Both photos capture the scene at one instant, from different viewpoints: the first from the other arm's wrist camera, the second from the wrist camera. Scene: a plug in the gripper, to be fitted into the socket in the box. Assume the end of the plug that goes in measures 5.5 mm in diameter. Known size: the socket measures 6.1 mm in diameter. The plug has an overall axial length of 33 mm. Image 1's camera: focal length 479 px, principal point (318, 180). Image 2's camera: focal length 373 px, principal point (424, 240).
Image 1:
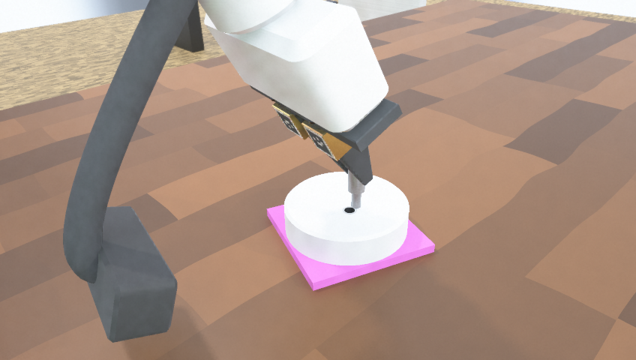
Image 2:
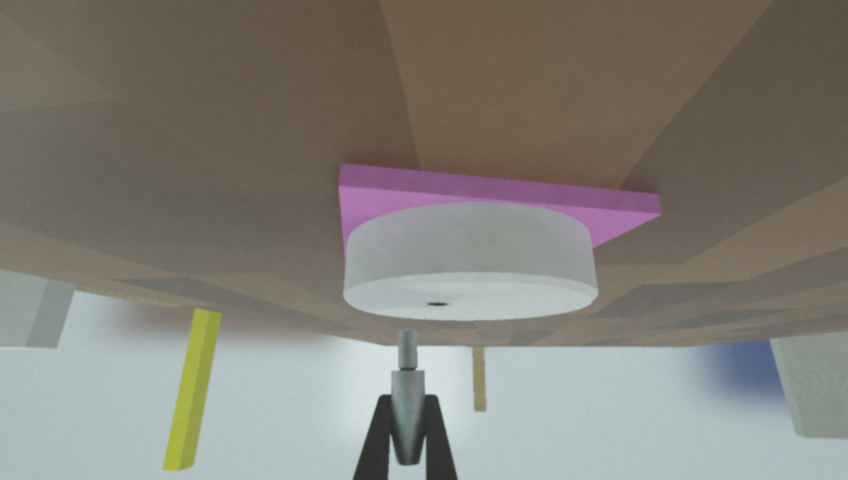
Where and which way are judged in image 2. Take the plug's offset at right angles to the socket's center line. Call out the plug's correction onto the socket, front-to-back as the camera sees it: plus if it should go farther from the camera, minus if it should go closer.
+2.0 mm

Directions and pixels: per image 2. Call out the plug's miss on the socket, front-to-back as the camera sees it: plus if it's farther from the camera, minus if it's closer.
-2.0 mm

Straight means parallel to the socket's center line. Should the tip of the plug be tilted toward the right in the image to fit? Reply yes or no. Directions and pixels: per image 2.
yes

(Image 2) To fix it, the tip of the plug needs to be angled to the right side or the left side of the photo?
It needs to be angled to the right side.

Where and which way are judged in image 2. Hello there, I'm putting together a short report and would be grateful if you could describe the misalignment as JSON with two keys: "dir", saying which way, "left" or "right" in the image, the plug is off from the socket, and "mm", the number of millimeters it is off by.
{"dir": "left", "mm": 8.5}
